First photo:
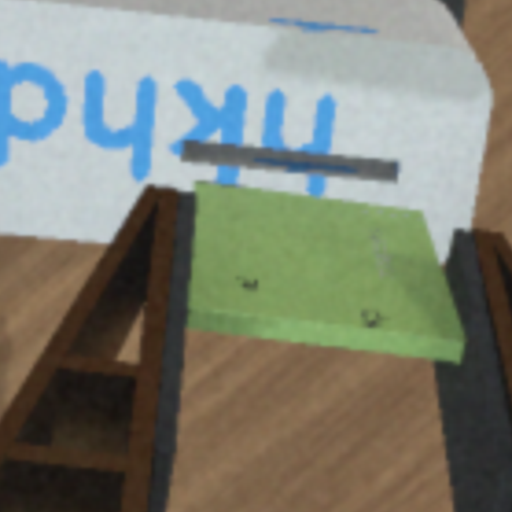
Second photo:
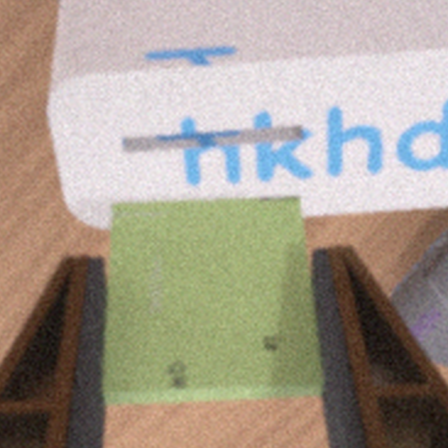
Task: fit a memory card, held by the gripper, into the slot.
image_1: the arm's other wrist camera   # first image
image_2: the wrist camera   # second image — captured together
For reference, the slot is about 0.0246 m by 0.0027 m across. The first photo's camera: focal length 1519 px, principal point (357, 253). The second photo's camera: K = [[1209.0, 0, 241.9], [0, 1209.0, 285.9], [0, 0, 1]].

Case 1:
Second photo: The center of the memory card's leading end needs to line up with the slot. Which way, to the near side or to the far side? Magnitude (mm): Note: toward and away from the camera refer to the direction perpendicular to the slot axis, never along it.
0 mm
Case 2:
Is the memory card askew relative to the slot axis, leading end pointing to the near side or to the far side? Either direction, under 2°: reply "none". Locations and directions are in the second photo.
none
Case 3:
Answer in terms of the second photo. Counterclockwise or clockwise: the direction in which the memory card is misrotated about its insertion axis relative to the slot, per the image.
clockwise
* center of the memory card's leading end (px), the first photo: (307, 204)
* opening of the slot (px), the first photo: (291, 161)
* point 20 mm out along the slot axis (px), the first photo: (299, 226)
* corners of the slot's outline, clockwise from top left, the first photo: (182, 139), (400, 161), (397, 183), (180, 161)
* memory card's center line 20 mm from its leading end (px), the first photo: (318, 279)
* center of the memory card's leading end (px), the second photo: (206, 204)
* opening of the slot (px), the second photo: (212, 139)
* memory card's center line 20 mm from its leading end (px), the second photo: (210, 316)
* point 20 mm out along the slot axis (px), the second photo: (217, 238)
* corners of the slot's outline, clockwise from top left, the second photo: (121, 137), (302, 125), (303, 140), (123, 153)
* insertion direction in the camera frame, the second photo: [-0.05, -0.70, 0.71]
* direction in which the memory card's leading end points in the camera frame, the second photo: [-0.05, -0.70, 0.71]
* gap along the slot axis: 13 mm
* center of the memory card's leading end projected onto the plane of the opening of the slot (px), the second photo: (204, 140)
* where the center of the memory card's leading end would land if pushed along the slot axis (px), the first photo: (301, 162)
